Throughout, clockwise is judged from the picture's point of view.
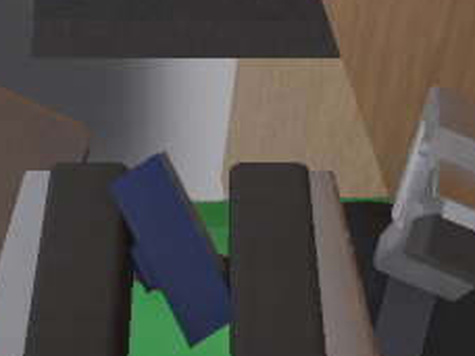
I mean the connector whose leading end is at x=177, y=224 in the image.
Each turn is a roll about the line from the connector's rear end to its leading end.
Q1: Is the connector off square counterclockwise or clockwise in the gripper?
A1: Counterclockwise
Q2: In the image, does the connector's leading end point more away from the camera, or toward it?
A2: Away
